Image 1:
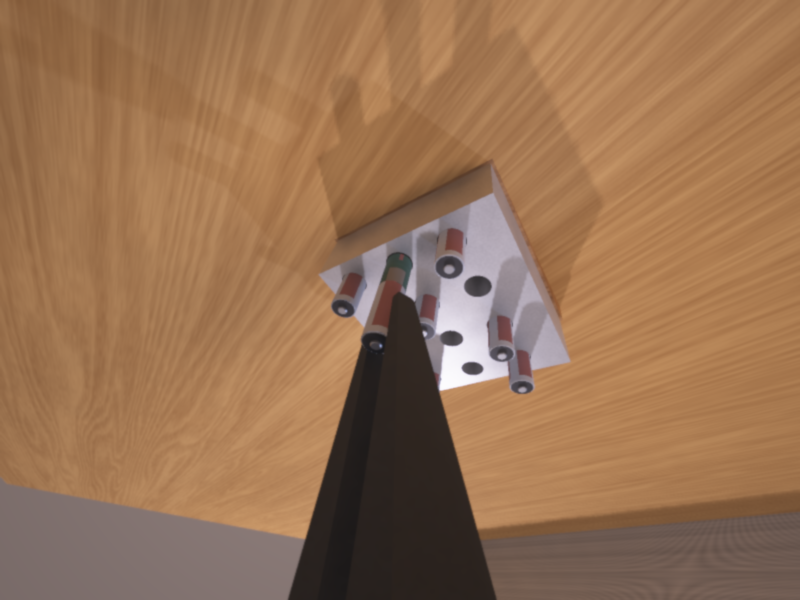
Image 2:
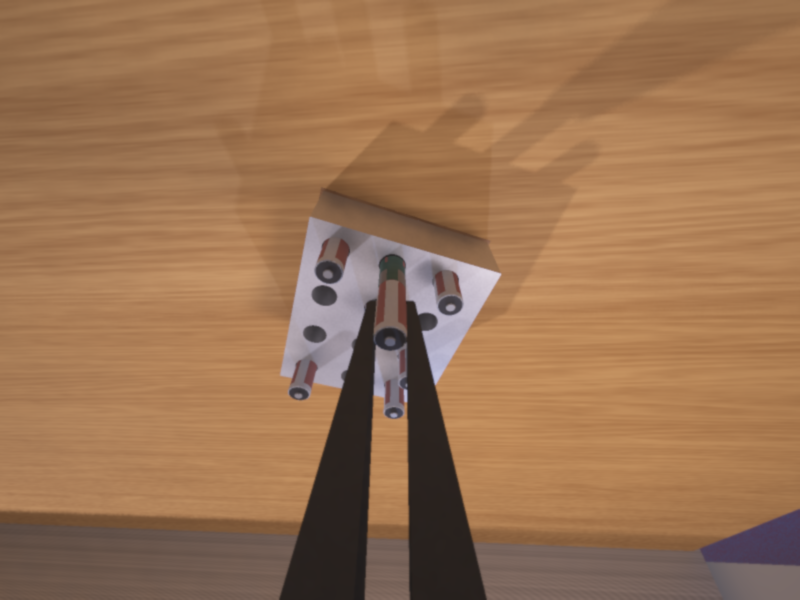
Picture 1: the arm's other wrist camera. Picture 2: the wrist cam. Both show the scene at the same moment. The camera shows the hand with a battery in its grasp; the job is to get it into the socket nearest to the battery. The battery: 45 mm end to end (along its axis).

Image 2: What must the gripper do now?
It's lined up and straight, so push it straight in.
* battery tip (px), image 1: (399, 264)
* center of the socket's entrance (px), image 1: (399, 263)
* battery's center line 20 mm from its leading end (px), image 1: (390, 295)
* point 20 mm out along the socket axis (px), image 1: (390, 294)
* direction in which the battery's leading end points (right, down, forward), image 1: [0.17, -0.65, 0.75]
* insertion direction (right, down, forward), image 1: [0.17, -0.64, 0.75]
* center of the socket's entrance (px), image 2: (392, 266)
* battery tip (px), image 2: (392, 266)
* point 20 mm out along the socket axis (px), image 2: (391, 294)
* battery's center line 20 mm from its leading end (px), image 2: (391, 294)
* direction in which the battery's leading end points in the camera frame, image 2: [0.00, -0.59, 0.81]
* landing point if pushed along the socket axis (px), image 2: (392, 266)
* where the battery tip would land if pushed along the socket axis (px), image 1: (399, 263)

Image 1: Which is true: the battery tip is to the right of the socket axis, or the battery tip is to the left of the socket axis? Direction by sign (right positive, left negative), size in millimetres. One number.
0
